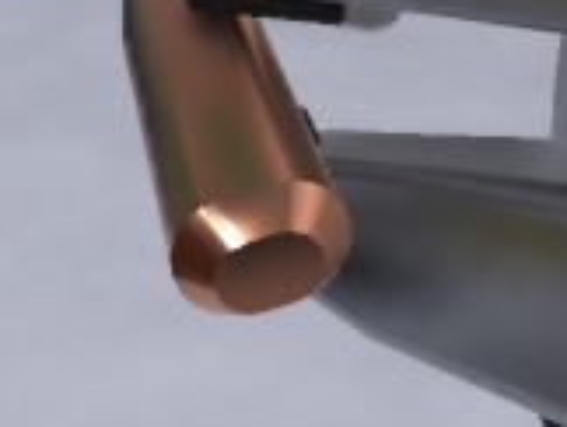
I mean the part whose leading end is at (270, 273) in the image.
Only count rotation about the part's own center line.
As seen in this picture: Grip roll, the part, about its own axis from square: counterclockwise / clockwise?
counterclockwise
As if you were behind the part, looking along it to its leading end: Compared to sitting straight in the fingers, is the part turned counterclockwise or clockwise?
clockwise
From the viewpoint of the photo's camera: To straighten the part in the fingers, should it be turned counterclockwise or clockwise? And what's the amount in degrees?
clockwise, 24°
